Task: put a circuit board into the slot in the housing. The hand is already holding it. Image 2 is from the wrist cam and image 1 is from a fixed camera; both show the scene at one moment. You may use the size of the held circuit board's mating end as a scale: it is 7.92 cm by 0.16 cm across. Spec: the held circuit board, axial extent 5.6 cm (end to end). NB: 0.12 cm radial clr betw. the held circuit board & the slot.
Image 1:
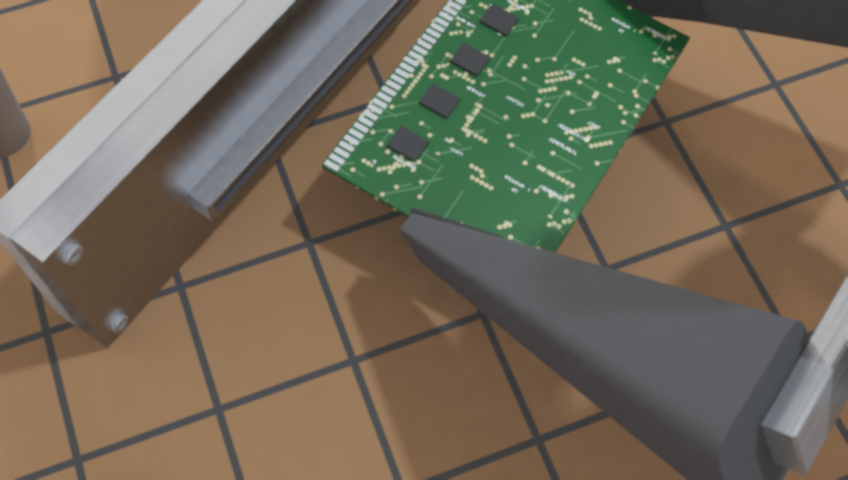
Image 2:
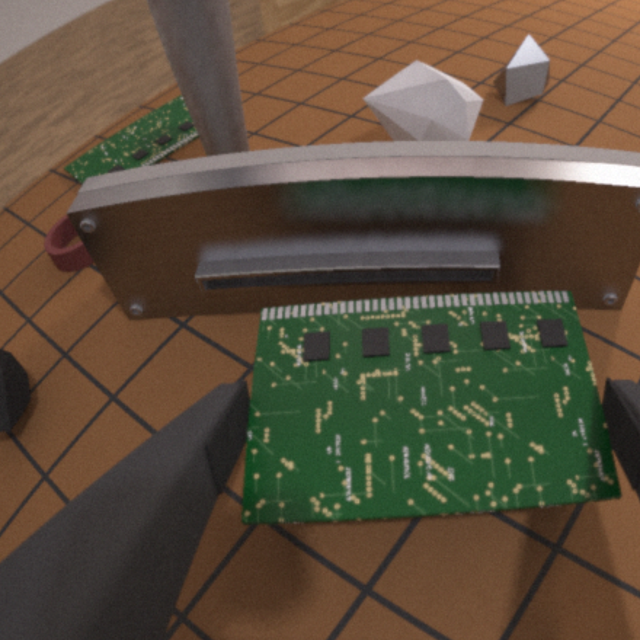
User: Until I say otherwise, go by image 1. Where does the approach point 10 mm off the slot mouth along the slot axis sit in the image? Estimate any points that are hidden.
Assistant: (357, 109)
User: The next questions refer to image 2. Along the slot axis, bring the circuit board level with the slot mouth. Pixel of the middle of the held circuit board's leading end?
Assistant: (417, 265)
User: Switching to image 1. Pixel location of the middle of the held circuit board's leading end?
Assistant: (413, 46)
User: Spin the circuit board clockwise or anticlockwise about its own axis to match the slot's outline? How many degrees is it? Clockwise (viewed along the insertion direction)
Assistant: 0 deg
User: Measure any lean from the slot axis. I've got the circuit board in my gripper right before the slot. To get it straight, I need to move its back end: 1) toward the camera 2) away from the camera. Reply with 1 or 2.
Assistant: 1
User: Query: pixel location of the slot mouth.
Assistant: (324, 88)
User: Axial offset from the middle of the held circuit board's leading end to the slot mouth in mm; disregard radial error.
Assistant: 11.9 mm
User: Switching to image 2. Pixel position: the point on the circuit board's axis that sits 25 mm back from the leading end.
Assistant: (423, 382)
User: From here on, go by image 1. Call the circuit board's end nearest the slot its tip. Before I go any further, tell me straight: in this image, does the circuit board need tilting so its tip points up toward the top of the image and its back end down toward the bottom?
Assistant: Yes
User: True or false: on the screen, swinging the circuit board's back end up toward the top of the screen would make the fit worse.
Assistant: True
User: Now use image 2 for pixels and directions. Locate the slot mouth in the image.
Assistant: (342, 277)
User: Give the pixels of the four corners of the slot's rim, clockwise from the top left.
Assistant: (201, 280), (493, 270), (492, 280), (205, 289)
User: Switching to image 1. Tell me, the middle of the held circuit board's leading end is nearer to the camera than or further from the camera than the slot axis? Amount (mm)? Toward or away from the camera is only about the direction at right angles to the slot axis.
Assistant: 6.1 mm further
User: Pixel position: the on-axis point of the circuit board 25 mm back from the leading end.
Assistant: (501, 94)
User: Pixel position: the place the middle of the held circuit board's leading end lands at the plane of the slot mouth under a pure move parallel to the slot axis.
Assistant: (374, 23)
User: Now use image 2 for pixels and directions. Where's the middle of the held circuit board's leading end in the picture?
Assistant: (417, 297)
